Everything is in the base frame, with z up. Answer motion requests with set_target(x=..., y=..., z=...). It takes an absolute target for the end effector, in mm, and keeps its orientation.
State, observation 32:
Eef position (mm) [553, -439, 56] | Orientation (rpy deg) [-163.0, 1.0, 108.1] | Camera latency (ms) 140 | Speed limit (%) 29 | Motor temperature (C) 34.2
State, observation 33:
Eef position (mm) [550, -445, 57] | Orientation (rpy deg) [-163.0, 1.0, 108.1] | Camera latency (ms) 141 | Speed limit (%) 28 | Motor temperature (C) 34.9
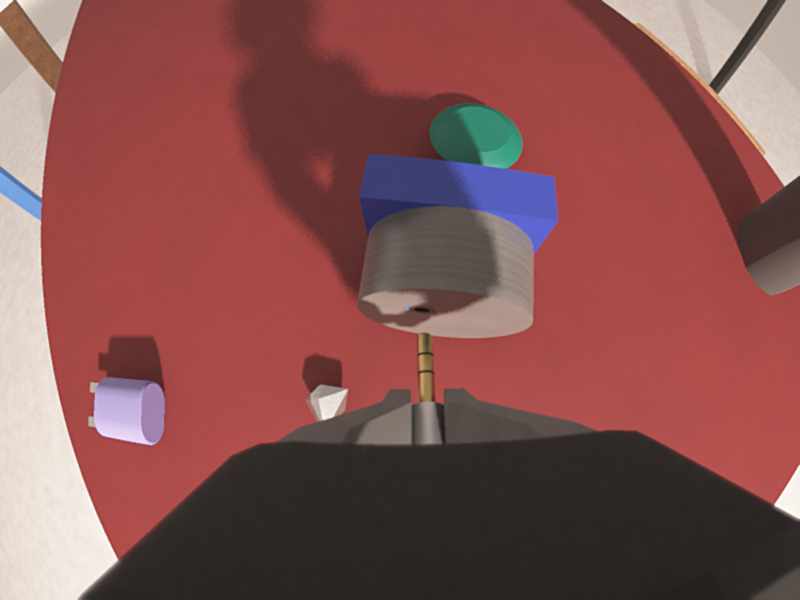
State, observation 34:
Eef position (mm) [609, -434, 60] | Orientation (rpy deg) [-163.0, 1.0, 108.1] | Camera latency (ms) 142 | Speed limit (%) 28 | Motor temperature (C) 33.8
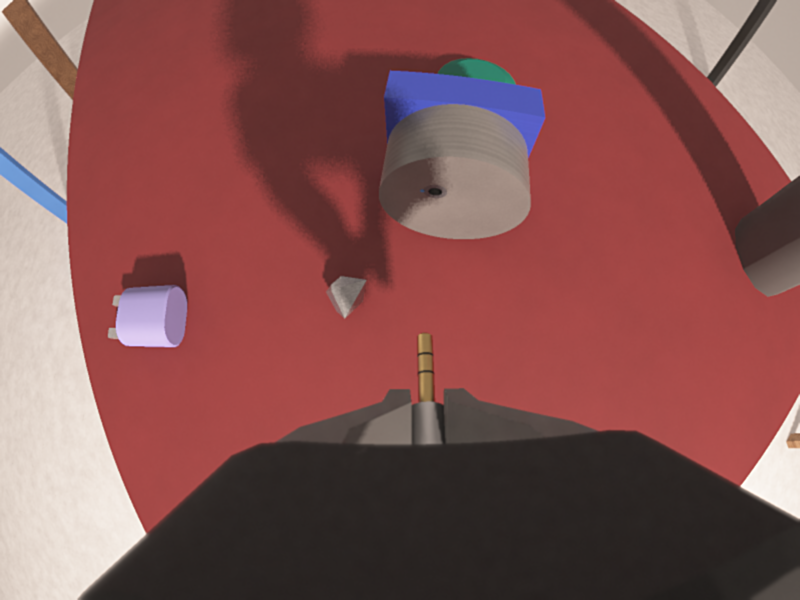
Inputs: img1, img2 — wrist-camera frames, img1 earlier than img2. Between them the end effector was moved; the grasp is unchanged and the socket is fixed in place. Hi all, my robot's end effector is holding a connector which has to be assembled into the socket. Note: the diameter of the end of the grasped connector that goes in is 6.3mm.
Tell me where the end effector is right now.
[609, -434, 60]
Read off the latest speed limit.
28%
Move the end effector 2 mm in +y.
set_target(x=609, y=-432, z=60)
